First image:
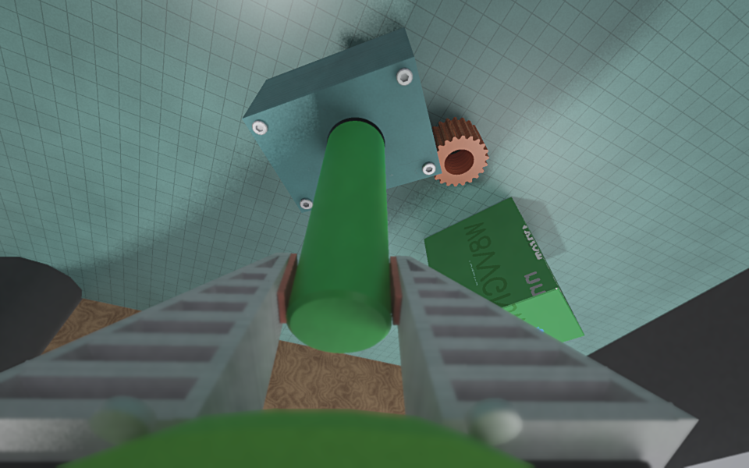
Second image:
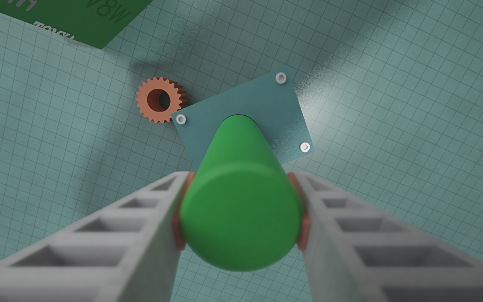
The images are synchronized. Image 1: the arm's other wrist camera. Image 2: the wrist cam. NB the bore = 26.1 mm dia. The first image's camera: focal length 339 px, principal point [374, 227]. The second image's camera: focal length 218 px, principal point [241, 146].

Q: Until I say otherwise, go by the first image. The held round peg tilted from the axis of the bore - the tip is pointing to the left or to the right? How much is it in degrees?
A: right, 1.3°
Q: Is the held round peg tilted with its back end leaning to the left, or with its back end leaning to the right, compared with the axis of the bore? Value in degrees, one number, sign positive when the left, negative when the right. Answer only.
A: 1.3
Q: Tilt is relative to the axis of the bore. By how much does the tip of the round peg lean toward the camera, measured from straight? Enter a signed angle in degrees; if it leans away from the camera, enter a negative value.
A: -2.2°
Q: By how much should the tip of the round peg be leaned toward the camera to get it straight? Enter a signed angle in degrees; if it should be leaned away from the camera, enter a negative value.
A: 2.2°
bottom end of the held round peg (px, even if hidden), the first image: [356, 147]
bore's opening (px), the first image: [356, 145]
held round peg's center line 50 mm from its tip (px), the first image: [349, 217]
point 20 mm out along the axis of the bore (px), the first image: [354, 169]
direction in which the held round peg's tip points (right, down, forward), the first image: [0.00, -0.65, 0.76]
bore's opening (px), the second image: [238, 135]
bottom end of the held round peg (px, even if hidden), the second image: [238, 135]
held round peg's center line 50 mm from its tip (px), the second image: [239, 160]
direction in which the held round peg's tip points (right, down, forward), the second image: [-0.02, -0.24, 0.97]
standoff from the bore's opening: 0.0015 m
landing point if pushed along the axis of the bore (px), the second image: [238, 135]
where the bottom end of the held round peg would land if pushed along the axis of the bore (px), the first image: [356, 145]
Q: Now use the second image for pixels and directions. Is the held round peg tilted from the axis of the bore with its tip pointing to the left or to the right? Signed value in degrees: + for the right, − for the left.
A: -1.2
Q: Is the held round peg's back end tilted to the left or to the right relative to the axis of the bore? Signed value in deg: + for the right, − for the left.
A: 1.2
